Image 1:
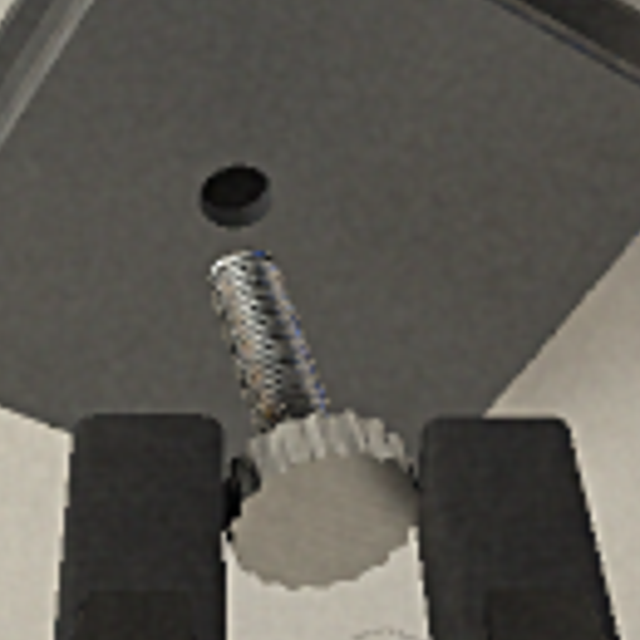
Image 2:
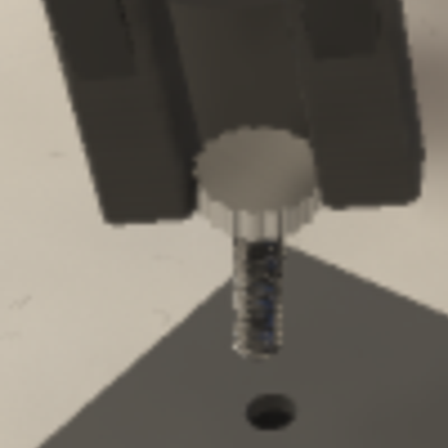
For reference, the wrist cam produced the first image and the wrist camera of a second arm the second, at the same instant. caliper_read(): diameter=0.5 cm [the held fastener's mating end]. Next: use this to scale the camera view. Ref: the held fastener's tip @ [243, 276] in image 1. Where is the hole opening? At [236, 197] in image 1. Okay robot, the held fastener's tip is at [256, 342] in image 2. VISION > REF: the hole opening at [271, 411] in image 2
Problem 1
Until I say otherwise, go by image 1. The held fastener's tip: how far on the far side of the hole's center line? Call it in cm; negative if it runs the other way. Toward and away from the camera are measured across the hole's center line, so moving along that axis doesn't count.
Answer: -0.01
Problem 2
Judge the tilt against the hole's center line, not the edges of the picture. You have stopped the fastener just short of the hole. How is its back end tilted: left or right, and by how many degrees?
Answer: Right, 5.4°
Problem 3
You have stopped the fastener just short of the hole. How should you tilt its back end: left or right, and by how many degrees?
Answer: Left, 5.4°
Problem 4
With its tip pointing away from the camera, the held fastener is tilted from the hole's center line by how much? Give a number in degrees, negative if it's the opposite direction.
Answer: -4.9
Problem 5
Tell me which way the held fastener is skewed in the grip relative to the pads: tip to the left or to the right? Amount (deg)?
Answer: 11.6° left
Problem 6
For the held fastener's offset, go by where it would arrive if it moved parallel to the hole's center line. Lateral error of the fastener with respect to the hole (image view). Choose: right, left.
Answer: Left
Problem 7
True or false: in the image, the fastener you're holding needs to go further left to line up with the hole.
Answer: False
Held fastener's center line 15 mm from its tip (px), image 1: [294, 426]
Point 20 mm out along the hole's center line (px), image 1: [270, 368]
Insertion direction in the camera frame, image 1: [-0.10, -0.66, 0.74]
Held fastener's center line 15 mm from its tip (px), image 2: [258, 235]
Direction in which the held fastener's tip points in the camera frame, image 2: [0.02, 0.70, 0.71]
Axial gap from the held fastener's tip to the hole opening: 0.98 cm
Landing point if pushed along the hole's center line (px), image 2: [265, 411]
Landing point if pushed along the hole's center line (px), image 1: [228, 197]
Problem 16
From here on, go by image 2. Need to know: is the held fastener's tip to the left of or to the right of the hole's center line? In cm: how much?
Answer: 0.06 cm left
